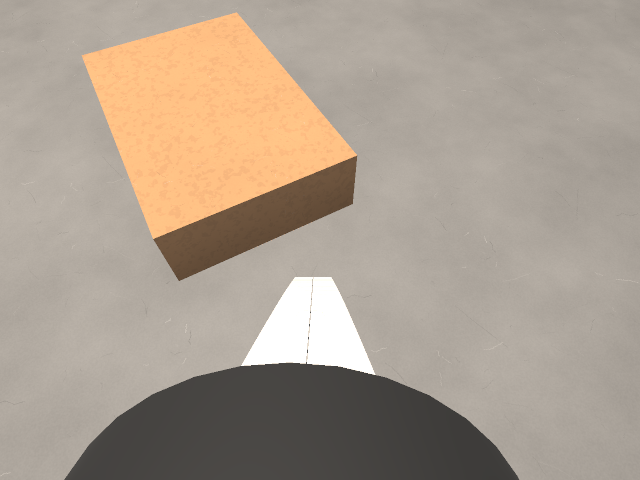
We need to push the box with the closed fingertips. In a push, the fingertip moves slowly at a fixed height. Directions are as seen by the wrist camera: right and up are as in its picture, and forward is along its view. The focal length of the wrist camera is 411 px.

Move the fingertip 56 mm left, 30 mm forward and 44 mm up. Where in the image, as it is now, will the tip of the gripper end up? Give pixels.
(197, 184)

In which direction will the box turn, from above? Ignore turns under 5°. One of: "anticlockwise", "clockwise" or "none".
clockwise
